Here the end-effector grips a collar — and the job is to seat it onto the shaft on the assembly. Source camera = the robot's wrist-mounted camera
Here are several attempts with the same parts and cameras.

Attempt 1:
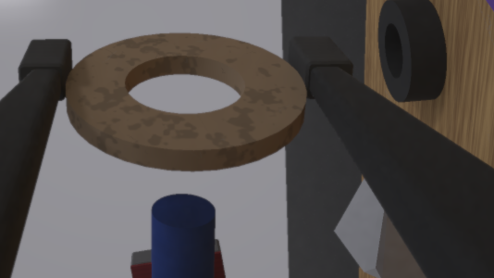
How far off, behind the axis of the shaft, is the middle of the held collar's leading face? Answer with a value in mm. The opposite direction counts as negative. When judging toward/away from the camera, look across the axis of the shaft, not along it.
+5.7

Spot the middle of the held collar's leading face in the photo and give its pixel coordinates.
(184, 102)

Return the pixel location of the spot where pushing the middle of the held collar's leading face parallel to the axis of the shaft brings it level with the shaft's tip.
(182, 195)

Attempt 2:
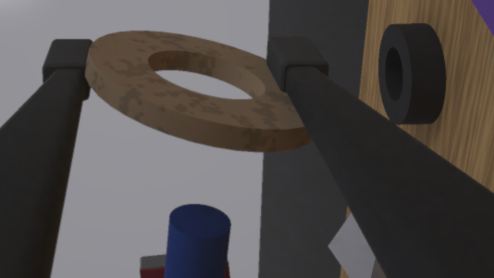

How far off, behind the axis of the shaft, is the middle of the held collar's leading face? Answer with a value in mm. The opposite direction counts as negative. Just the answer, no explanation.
+0.6

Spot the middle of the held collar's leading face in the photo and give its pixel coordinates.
(200, 94)

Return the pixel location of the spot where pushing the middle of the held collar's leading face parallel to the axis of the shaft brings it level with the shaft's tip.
(189, 217)

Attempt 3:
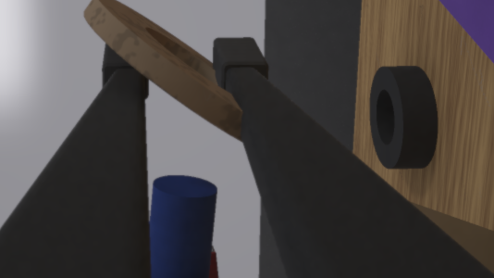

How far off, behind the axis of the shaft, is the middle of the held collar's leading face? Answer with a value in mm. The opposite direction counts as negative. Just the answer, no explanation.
+0.2

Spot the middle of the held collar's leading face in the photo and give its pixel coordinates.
(181, 80)

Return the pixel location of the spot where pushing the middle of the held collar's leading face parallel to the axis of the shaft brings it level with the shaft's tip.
(172, 184)

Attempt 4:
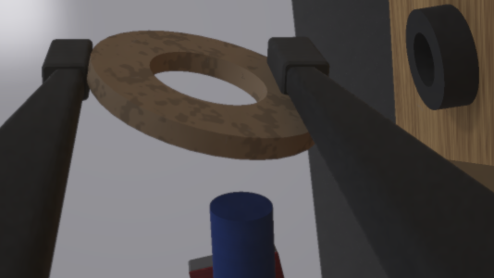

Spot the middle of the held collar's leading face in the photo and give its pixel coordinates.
(202, 97)

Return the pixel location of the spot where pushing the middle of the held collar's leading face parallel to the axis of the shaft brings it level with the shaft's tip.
(209, 206)
